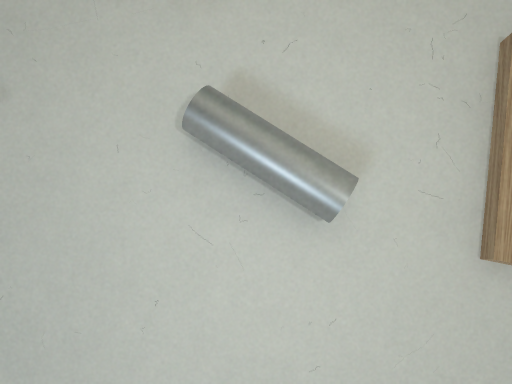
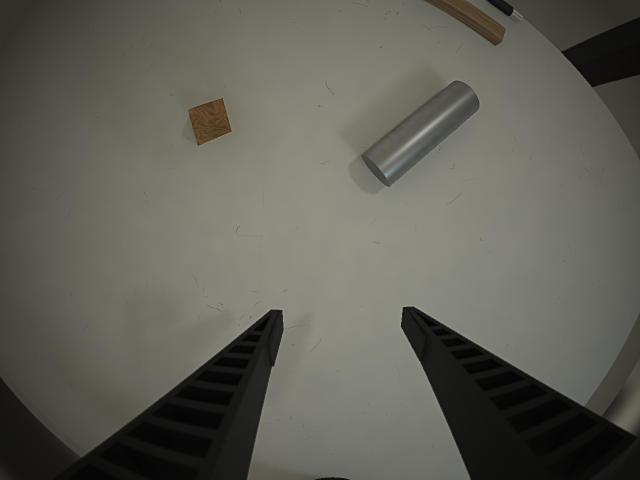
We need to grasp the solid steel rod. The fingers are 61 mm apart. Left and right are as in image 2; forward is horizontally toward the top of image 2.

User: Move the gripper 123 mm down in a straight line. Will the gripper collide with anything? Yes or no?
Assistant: Yes
